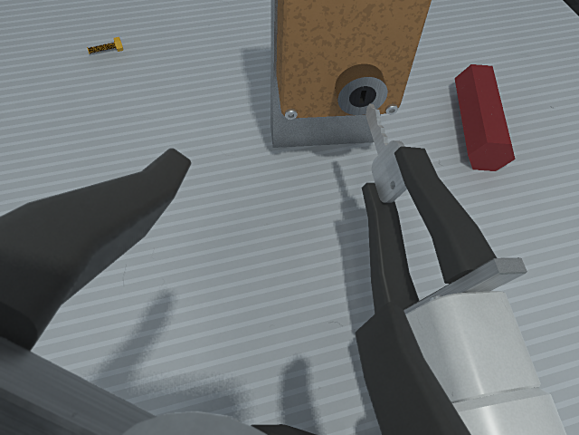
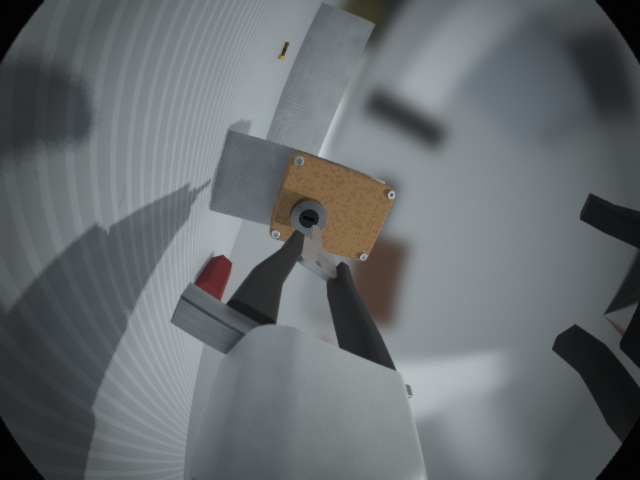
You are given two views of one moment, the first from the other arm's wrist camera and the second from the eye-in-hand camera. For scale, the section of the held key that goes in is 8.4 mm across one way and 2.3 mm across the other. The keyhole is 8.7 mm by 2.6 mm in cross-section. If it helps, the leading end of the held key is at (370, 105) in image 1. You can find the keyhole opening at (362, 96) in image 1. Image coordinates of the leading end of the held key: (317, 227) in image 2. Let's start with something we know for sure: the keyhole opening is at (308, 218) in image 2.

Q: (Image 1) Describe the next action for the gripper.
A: Swing the held key's back end 9° towards the camera, pivoting on its tip. Turn it 19° counterclockwise, as seen from its back end. Shift the held key 2.6 mm left and 4.1 mm away from the camera. Then push it straight in.
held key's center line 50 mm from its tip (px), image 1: (397, 191)
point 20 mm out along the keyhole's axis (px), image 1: (370, 124)
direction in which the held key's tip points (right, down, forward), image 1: [-0.18, -0.88, 0.43]
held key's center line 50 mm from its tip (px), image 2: (316, 269)
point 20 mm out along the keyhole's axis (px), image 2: (312, 229)
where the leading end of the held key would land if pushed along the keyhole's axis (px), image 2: (314, 221)
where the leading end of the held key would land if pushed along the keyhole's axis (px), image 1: (365, 89)
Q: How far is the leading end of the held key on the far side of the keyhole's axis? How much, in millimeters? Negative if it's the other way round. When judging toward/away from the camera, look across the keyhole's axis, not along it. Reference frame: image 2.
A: +3.7
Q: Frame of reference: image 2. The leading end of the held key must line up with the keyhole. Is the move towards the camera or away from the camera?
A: towards
